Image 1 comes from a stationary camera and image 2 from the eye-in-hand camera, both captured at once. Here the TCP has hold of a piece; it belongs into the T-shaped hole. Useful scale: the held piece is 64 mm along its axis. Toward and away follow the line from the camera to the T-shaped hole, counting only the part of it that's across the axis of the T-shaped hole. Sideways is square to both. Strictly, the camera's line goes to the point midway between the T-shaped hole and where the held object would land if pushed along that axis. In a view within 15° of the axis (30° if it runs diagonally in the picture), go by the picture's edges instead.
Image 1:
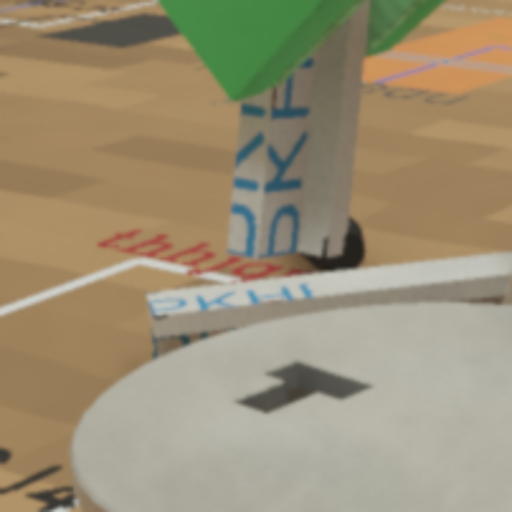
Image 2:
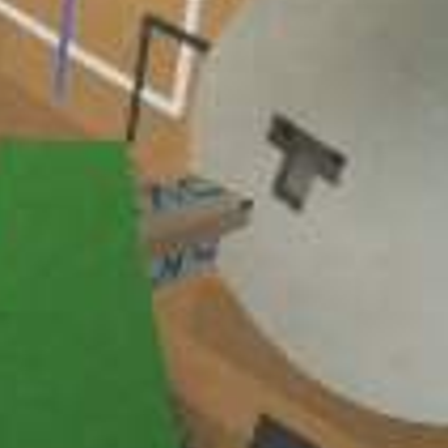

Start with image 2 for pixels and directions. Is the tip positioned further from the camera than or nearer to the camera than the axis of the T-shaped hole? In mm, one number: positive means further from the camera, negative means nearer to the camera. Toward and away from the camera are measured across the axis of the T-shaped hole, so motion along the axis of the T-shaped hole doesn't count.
1.6
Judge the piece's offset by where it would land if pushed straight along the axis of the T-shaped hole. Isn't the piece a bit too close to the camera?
No
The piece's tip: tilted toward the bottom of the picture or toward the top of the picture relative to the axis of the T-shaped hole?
Down
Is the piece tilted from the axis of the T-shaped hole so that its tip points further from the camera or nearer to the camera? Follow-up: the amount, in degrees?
9° further
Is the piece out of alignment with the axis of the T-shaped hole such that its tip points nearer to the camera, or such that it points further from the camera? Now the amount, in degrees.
9° further
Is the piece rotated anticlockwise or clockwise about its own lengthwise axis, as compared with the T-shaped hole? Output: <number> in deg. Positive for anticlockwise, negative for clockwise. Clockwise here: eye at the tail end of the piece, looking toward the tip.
12
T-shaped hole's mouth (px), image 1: (293, 389)
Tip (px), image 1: (273, 250)
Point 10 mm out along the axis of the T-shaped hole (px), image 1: (289, 309)
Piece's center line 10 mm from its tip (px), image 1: (281, 164)
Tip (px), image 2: (210, 223)
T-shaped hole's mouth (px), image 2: (297, 171)
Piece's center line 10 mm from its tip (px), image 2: (161, 240)
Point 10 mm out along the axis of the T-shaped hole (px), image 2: (251, 195)
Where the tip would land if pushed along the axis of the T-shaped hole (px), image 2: (292, 179)
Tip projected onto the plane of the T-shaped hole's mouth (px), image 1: (281, 393)
